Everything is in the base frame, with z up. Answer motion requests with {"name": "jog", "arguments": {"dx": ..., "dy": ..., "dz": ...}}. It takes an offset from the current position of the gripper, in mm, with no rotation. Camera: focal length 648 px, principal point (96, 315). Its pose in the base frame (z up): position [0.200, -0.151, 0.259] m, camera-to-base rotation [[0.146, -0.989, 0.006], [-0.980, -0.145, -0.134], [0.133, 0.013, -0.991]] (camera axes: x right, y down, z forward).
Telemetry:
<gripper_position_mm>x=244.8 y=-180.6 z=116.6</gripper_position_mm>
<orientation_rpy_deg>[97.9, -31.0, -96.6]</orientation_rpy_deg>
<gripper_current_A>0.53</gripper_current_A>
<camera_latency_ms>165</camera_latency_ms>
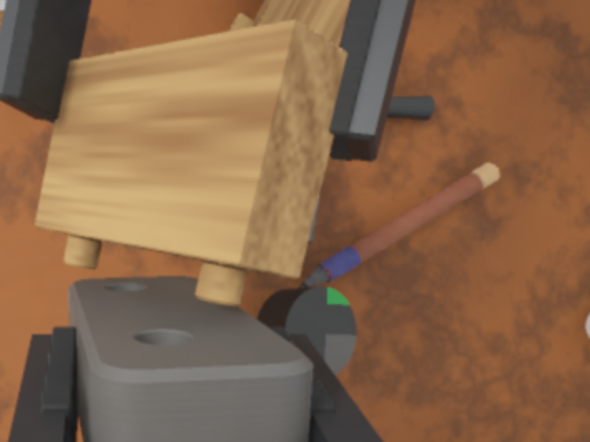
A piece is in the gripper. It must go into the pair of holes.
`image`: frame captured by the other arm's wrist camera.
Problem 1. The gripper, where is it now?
x=244.8 y=-180.6 z=116.6
